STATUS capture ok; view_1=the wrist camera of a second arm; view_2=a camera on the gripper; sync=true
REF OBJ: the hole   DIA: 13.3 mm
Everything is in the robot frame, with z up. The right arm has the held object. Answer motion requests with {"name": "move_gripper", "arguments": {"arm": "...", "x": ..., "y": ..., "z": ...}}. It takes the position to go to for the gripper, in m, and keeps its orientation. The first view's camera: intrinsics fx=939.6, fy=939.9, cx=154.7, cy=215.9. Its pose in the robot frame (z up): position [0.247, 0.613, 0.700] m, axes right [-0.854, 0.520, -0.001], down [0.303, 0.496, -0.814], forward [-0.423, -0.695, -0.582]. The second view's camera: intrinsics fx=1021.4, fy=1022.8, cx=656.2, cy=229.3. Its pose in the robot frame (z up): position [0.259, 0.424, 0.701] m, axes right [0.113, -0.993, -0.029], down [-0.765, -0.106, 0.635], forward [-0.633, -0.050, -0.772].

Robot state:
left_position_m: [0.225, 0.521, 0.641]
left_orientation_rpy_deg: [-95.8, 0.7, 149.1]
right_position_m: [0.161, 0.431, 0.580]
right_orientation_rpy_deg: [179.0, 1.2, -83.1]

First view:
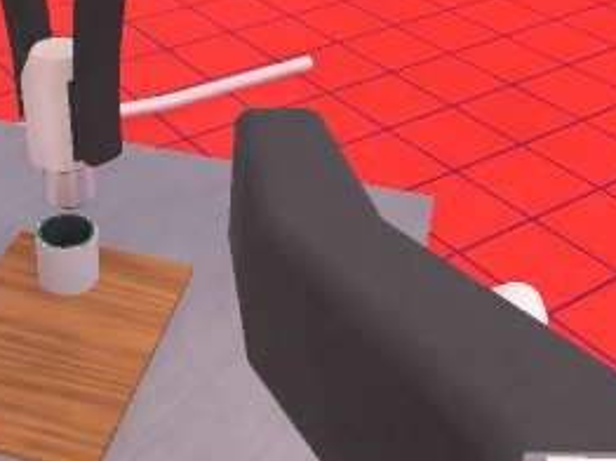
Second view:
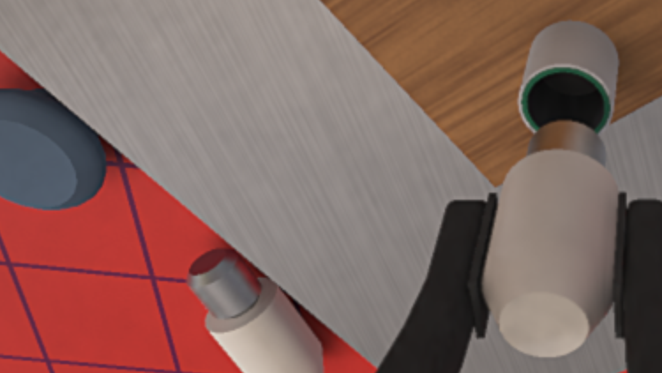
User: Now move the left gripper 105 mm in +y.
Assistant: {"name": "move_gripper", "arguments": {"arm": "left", "x": 0.225, "y": 0.626, "z": 0.641}}
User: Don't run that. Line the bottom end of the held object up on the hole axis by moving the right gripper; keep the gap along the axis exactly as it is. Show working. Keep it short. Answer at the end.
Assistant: Now at [0.161, 0.431, 0.580]
Move by [0.003, 0.001, 0.000]
x: 0.161 + 0.003 = 0.164
y: 0.431 + 0.001 = 0.432
z: 0.580 + 0.000 = 0.580
Answer: {"name": "move_gripper", "arguments": {"arm": "right", "x": 0.164, "y": 0.432, "z": 0.580}}
